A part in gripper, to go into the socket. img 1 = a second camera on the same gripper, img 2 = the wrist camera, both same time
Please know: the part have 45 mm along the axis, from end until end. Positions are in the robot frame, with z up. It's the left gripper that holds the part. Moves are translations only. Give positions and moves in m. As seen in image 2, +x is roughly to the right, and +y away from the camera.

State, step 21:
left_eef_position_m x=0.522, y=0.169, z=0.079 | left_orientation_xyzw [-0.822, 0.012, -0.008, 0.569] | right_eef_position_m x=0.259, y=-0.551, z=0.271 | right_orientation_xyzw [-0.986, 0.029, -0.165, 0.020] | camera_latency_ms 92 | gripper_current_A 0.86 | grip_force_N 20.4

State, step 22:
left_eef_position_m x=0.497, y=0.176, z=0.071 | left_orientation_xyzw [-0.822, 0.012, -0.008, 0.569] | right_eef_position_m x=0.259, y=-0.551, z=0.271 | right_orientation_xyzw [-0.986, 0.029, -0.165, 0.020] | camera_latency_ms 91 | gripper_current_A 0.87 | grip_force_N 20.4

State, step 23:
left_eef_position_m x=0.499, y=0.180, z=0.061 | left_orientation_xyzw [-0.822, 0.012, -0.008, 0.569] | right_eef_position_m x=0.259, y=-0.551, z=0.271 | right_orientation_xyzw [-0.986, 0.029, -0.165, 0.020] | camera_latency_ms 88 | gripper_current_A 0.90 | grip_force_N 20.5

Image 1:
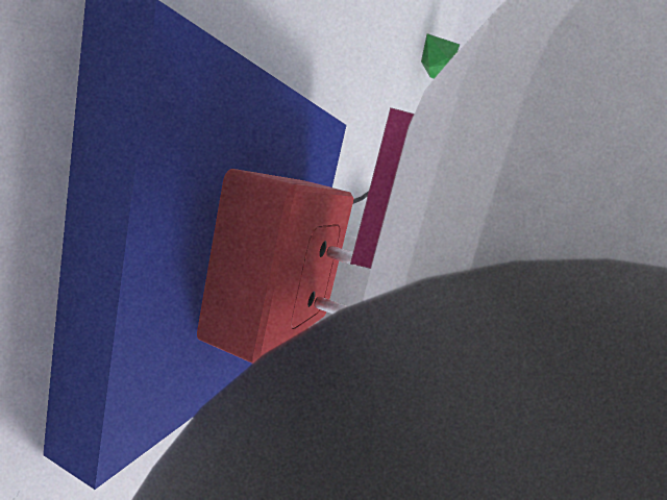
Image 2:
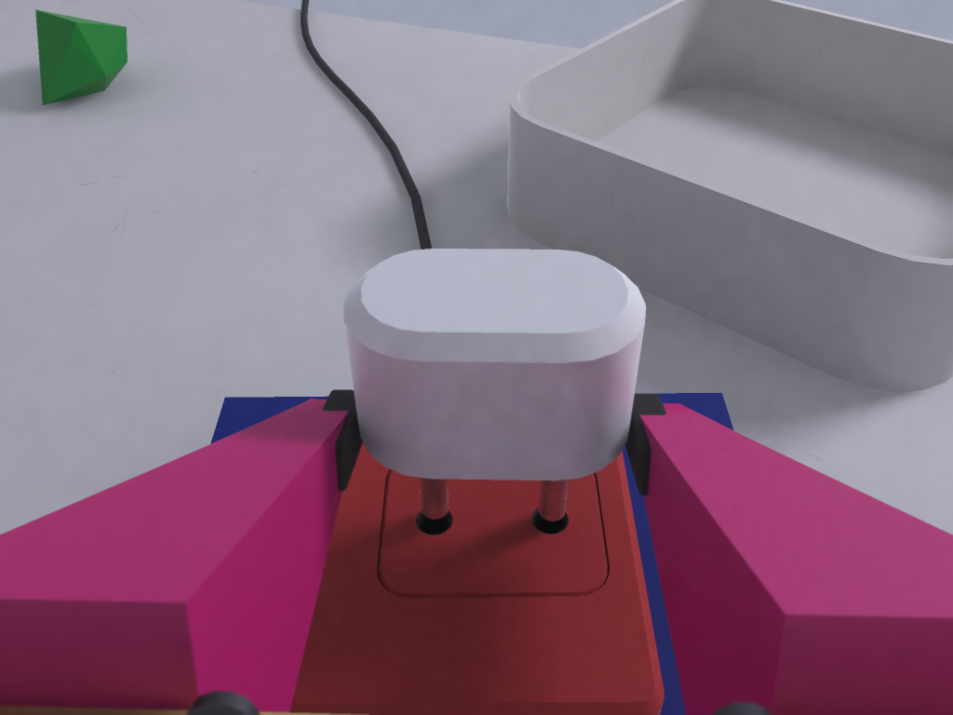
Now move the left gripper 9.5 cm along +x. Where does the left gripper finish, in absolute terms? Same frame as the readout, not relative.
x=0.594, y=0.180, z=0.061
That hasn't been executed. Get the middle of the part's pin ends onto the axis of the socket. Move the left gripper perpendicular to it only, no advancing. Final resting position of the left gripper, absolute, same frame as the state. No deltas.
x=0.499, y=0.180, z=0.061
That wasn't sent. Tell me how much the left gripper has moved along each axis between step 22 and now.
x=0.002, y=0.004, z=-0.010
